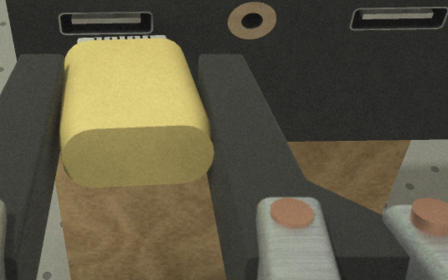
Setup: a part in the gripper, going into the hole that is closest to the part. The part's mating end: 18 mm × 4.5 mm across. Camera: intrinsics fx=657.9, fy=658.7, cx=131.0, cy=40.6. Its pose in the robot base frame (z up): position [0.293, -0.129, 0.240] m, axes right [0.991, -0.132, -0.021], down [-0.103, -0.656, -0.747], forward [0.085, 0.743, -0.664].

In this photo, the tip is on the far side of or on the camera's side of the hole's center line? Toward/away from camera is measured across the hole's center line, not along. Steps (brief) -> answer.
Tip at (122, 46), hole at (106, 23)
Gap along the axis ≈ 4.9 mm
Pushed straight in, it lands at (122, 30)
Its miss has a component of 6.9 px away from the camera
Scale that way ≈ 3.64 px/mm
Offset = 6.9 / 3.64 = 1.9 mm
So: Far side
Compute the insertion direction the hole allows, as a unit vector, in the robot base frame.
[0.13, 0.99, 0.00]
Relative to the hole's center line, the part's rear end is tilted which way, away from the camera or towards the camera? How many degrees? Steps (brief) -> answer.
Tip at (122, 46)
30 mm back along its center line: (131, 113)
If it were straight, that would be at (120, 164)
The difference has a component of 42.1 px towards the camera
At about 3.91 px/mm, that's 42.1 / 3.91 = 10.8 mm
Its rear end leans asin(10.8 / 30) = 21° that way, so its tip points away from the camera
So: Towards, 21°
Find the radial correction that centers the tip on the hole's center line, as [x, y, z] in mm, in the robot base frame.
[-3.3, 0.4, 2.1]
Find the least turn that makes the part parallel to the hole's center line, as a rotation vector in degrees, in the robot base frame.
[21, -3, -4]
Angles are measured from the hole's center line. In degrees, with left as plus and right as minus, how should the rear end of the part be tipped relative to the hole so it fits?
+3°
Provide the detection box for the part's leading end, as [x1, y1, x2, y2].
[77, 34, 166, 58]
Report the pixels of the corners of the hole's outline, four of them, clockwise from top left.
(59, 14), (151, 12), (151, 32), (62, 33)
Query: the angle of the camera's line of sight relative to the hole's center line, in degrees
40°
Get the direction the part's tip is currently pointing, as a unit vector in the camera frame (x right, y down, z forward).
[-0.07, -0.35, 0.93]
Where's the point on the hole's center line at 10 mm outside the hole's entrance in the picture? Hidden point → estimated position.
(104, 56)
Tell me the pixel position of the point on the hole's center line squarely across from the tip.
(105, 38)
